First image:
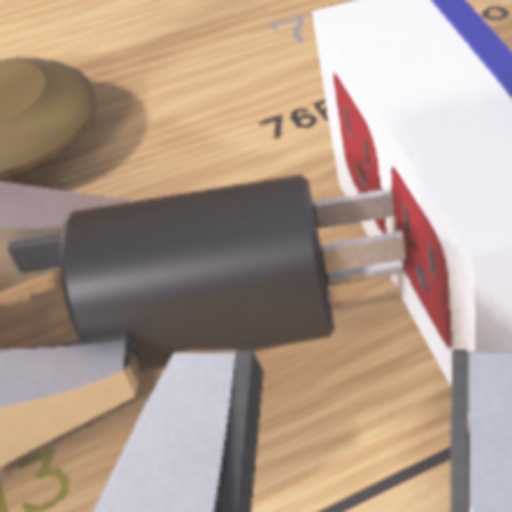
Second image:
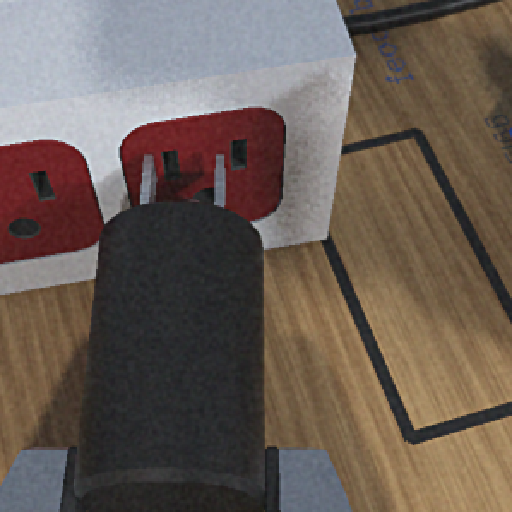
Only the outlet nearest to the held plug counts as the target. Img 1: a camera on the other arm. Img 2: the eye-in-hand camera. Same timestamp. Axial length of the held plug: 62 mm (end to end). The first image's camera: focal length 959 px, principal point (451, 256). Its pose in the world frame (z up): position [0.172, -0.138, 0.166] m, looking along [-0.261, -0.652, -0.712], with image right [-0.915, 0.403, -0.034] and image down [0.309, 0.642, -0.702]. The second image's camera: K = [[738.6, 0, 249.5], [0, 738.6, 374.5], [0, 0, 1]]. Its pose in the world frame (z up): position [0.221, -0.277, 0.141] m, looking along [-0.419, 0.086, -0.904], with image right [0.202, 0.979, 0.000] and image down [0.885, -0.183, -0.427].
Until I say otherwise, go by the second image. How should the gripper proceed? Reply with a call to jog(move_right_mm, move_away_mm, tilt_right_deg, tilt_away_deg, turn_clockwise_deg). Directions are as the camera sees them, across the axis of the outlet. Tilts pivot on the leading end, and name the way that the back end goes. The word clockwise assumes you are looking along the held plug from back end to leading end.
jog(3.7, 2.6, 12, 1, 0)
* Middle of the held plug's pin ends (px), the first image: (401, 241)
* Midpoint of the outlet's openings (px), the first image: (420, 258)
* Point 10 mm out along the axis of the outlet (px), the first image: (374, 273)
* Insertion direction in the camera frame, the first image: [0.91, -0.31, 0.26]
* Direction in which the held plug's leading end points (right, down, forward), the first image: [0.98, -0.17, 0.12]
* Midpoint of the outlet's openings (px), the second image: (206, 178)
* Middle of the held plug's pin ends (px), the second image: (187, 184)
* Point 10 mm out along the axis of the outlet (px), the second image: (215, 220)
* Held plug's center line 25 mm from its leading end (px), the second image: (182, 298)
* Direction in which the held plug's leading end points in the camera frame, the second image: [0.00, -0.90, 0.43]
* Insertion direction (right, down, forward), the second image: [-0.20, -0.89, 0.42]
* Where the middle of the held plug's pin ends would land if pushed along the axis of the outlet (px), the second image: (185, 173)
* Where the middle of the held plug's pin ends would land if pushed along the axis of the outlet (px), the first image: (412, 237)
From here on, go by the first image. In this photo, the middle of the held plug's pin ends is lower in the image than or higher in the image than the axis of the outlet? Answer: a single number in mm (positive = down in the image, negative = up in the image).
-4
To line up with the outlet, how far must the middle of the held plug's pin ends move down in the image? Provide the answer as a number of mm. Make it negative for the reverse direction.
+4
